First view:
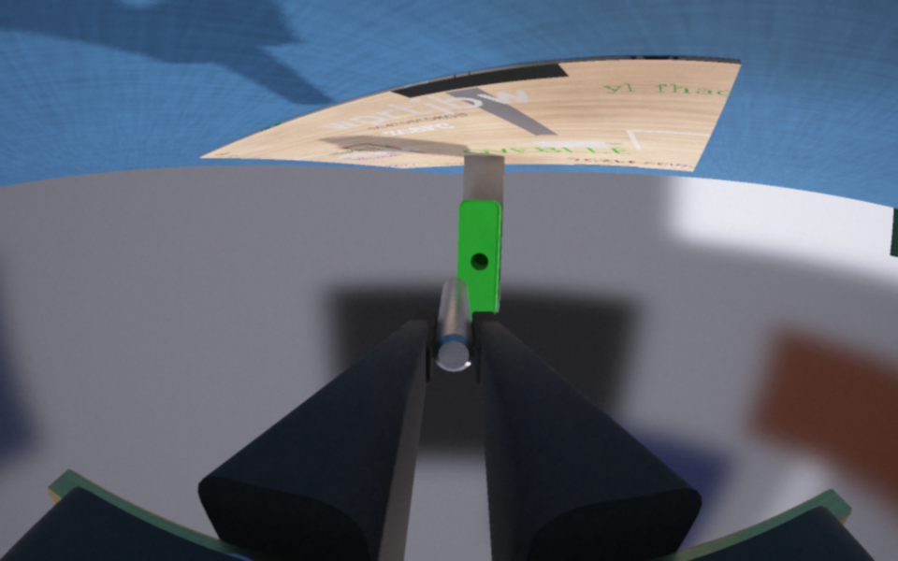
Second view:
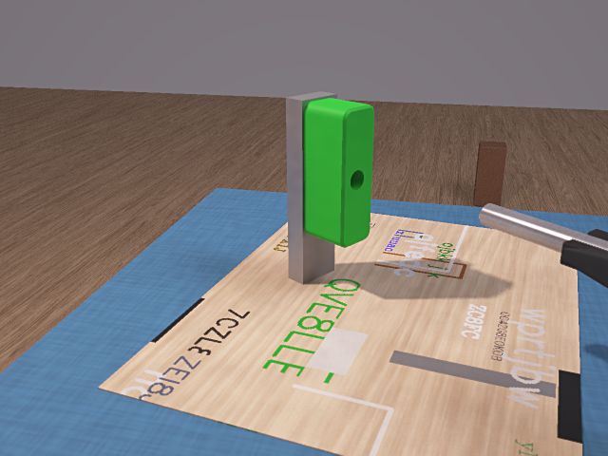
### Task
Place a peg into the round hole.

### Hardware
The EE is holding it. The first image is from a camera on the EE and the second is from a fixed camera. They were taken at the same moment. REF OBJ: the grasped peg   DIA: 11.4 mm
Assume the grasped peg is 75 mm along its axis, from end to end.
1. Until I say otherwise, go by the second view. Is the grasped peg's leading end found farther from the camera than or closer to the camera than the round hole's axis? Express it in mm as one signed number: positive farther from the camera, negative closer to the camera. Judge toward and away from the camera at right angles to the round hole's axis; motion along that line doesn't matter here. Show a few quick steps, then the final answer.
Tip at [484, 213], round hole at [357, 180]
Gap along the axis ≈ 81.1 mm
Pushed straight in, it lands at [361, 178]
Its miss has a component of 3.5 px farther from the camera
Scale that way ≈ 1.05 px/mm
Offset = 3.5 / 1.05 = 3.3 mm
So: 3.3
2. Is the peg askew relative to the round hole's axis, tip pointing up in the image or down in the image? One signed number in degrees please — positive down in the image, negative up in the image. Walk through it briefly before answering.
Tip at [484, 213]
30 mm back along its center line: [536, 231]
If it were straight, that would be at [542, 229]
The difference has a component of 3.2 px down in the image
At about 2.16 px/mm, that's 3.2 / 2.16 = 1.5 mm
Its tail end leans asin(1.5 / 30) = 3° that way, so its tip points up in the image
So: -3
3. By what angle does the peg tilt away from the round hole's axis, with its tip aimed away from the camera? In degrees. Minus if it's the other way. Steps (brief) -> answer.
If it were straight, the peg would be seen about 64° from end-on
It's seen about 55° from end-on
Its tail end leans 64 - 55 = 9° closer to the camera, so its tip points farther from the camera
So: 9
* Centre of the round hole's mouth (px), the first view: [479, 261]
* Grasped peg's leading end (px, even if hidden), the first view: [455, 288]
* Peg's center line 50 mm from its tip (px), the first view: [454, 325]
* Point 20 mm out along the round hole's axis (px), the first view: [476, 266]
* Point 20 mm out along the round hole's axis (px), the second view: [384, 187]
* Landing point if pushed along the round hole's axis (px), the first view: [474, 261]
